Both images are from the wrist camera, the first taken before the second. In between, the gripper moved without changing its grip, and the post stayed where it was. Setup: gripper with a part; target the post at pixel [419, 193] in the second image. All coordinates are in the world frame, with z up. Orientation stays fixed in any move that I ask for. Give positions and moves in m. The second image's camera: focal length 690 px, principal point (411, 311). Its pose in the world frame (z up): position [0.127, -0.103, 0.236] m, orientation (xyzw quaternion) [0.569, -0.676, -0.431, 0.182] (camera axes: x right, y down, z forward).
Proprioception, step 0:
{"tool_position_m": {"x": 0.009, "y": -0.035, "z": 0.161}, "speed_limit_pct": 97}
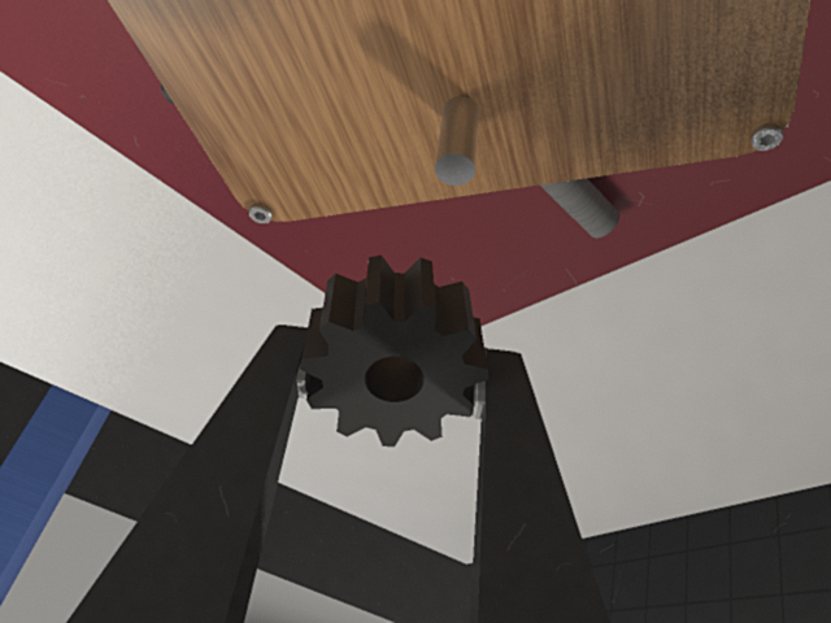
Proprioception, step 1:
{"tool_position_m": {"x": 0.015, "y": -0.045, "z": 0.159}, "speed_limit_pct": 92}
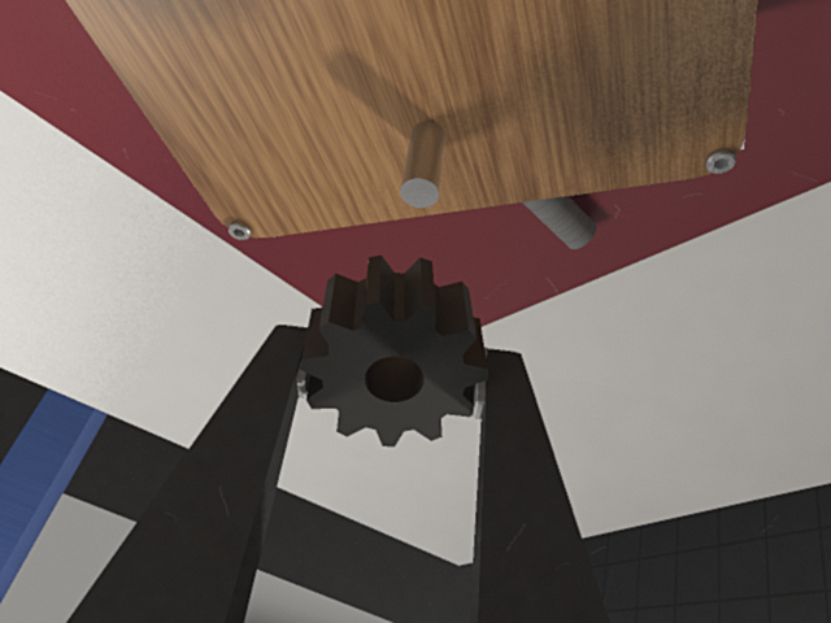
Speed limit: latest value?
92%
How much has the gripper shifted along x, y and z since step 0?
{"x": 0.006, "y": -0.010, "z": -0.002}
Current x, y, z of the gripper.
{"x": 0.015, "y": -0.045, "z": 0.159}
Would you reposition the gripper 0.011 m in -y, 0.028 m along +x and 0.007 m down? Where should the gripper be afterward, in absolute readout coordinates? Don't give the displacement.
{"x": 0.043, "y": -0.056, "z": 0.152}
